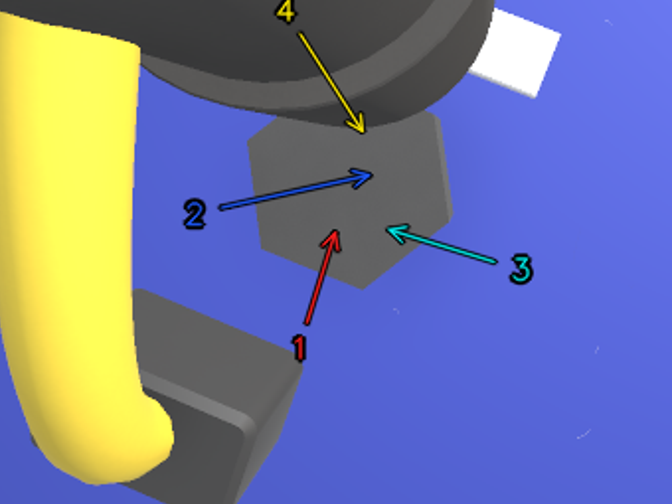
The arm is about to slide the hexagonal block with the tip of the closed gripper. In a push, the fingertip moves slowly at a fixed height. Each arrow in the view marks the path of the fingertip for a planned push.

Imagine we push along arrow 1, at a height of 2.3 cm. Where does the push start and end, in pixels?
From [306, 323] to [335, 232]

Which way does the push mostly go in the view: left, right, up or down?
up

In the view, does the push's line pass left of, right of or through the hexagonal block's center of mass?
Through it

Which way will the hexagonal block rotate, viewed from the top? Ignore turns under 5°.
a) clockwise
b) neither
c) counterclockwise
b
